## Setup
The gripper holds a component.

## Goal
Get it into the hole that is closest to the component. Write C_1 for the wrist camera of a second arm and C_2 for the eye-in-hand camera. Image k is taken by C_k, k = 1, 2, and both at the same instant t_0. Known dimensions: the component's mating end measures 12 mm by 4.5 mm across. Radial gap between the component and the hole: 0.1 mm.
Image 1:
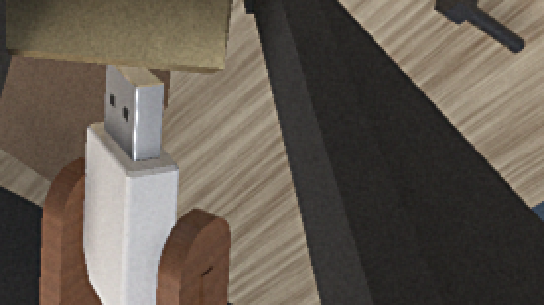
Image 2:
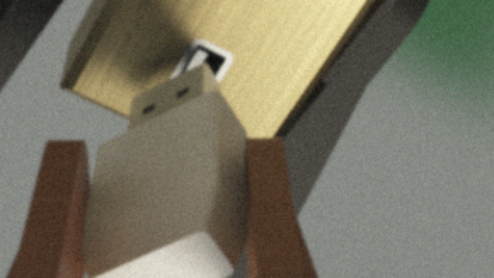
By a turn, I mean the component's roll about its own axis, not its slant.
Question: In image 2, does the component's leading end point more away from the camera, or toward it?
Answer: away
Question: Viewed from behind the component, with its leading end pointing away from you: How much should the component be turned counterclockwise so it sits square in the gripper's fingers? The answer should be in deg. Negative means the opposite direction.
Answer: -29
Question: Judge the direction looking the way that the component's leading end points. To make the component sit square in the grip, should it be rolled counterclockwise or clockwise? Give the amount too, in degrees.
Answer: 29 deg clockwise
